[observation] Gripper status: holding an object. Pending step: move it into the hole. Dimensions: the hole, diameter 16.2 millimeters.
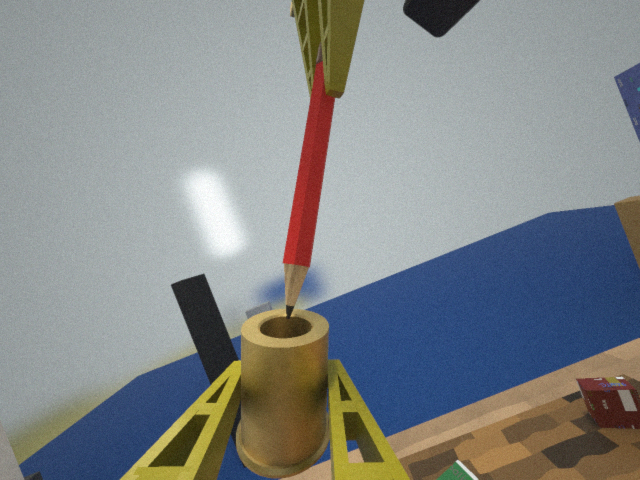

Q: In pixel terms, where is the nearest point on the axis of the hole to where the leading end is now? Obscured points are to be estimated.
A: [286, 323]
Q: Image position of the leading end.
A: [288, 318]
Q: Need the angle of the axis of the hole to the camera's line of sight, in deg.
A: 66
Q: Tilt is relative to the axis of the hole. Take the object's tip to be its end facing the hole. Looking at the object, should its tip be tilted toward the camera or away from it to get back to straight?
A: away
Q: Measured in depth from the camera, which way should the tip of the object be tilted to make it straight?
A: Away from the camera
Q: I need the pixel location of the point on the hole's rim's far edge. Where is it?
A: [286, 314]
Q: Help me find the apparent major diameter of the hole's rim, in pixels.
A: 52
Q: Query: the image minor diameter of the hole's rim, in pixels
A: 23
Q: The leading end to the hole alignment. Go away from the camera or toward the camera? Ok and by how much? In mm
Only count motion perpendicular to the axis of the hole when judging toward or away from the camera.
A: 4 mm toward
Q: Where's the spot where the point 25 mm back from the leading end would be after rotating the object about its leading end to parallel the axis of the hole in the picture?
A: [289, 243]
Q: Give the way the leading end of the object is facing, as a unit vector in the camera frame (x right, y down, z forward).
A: [-0.14, 0.98, -0.16]
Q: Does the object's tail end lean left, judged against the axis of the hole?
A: no
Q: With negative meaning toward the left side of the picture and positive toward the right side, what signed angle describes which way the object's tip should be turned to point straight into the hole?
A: +9°
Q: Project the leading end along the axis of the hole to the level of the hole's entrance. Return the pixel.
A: [288, 319]
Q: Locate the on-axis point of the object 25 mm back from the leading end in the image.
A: [299, 245]
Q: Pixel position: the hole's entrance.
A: [286, 324]
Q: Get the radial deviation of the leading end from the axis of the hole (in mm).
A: 4
